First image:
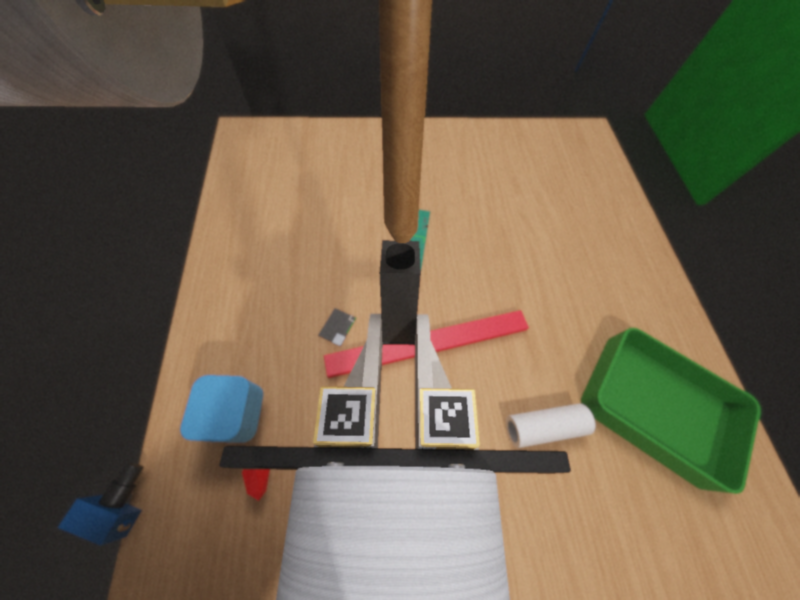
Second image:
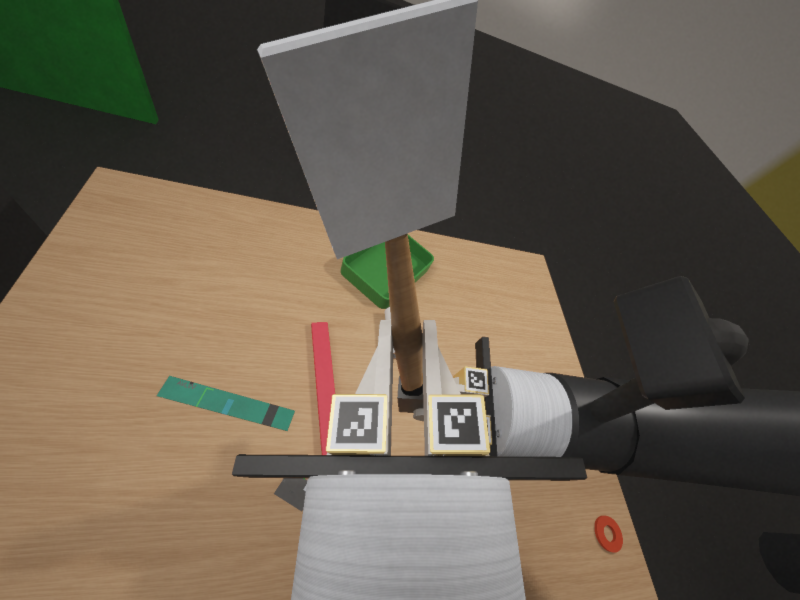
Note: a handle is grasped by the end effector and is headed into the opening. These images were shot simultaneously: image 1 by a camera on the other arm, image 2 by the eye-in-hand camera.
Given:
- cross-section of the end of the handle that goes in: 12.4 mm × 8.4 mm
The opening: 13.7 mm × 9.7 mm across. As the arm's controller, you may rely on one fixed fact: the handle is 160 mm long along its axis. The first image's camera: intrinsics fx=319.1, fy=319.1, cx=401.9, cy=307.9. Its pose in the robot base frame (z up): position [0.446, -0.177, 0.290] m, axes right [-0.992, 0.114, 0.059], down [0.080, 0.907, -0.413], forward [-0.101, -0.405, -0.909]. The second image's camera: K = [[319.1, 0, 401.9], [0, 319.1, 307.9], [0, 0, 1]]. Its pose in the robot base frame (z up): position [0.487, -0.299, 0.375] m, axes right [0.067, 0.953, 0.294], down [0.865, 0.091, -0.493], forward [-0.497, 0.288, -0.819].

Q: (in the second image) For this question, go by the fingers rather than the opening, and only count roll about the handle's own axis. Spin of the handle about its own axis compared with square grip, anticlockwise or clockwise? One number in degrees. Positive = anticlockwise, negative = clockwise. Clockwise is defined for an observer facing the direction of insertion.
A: +24
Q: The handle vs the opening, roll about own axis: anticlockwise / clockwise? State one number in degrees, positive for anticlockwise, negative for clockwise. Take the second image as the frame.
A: +28
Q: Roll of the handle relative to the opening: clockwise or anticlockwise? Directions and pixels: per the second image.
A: anticlockwise
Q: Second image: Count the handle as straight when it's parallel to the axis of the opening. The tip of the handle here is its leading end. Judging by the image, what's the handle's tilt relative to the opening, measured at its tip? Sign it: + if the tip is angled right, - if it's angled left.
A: 3°
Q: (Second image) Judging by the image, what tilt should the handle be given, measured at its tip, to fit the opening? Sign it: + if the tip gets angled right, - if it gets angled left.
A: -3°
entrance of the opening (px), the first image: (400, 255)
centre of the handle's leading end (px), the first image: (400, 236)
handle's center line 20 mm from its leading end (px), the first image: (401, 171)
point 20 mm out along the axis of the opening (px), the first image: (401, 199)
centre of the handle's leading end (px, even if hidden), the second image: (412, 384)
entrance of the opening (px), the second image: (412, 387)
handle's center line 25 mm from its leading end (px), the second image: (411, 369)
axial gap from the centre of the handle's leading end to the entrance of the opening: 7.5 mm
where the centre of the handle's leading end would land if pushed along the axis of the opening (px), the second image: (412, 387)
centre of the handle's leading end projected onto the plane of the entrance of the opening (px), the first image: (399, 255)
